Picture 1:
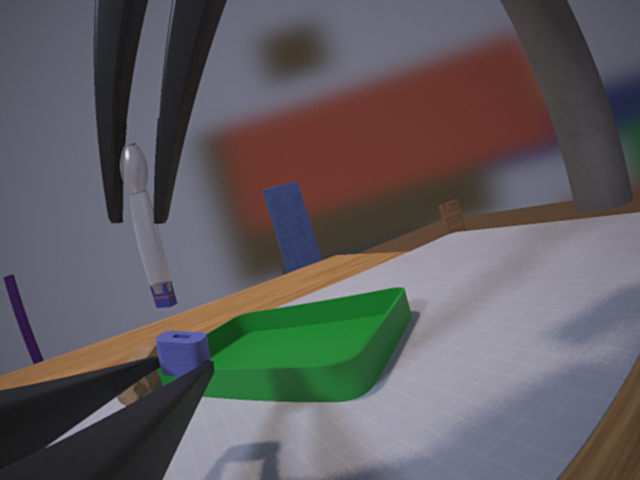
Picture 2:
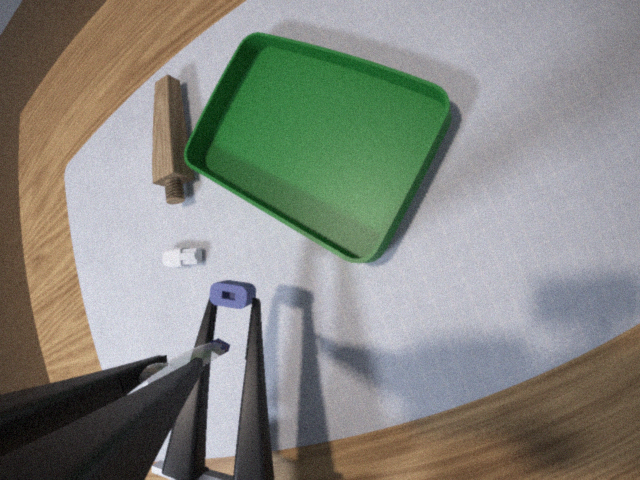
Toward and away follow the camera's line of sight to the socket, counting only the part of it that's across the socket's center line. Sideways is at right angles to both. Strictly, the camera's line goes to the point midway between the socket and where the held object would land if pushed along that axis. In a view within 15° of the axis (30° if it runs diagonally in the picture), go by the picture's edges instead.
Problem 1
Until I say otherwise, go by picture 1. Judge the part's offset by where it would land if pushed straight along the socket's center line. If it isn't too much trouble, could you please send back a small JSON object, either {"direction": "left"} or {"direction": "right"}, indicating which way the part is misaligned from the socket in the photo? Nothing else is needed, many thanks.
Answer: {"direction": "left"}
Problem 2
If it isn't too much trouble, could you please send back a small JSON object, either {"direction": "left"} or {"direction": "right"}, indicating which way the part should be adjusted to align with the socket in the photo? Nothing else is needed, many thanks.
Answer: {"direction": "right"}
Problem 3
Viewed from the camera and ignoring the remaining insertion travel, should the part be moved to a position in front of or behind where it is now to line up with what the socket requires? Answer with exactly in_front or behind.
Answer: behind
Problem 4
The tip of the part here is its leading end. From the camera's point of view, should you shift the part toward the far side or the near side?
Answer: The far side
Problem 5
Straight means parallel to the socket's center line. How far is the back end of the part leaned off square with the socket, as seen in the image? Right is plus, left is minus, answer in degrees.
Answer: -10°
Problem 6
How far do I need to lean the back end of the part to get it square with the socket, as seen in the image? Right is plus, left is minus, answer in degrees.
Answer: 10°
